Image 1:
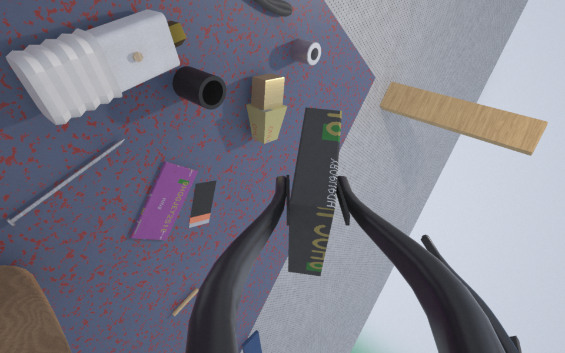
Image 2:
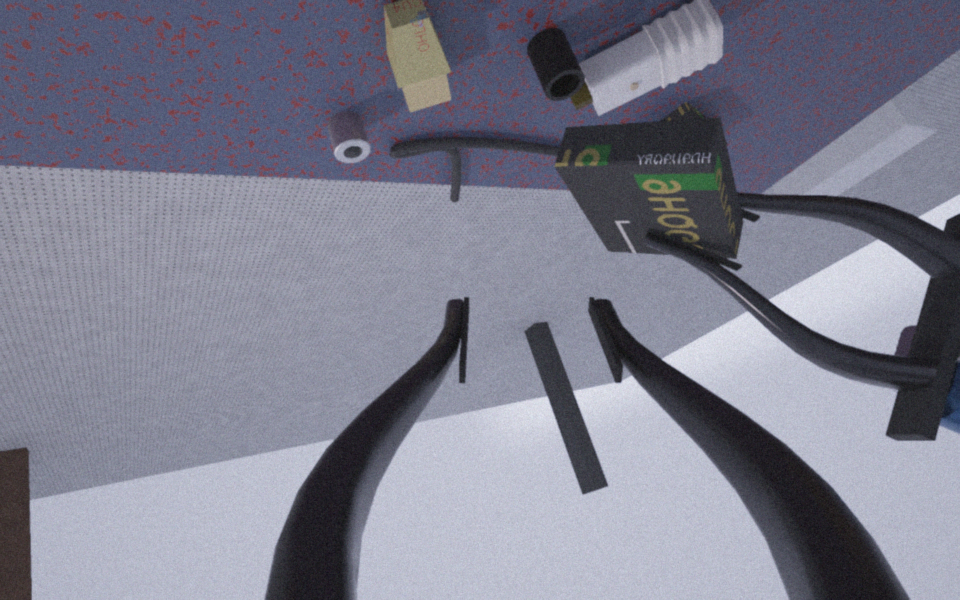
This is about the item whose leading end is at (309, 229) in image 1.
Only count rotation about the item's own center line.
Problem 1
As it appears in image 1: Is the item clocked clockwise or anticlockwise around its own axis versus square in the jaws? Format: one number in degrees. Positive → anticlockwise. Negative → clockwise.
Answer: -9
